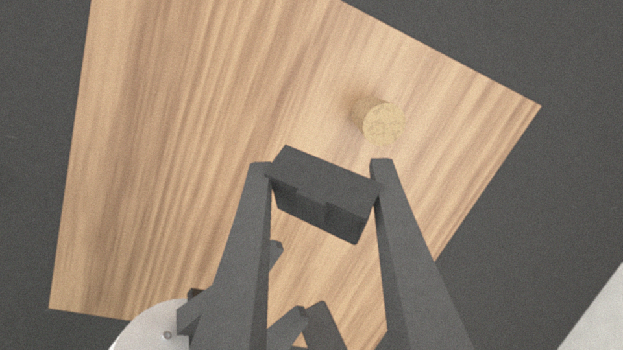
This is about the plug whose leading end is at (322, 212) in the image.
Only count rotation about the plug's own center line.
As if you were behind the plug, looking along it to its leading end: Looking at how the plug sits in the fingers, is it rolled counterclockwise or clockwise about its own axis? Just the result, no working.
Clockwise
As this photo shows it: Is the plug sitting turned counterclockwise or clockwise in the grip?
Clockwise
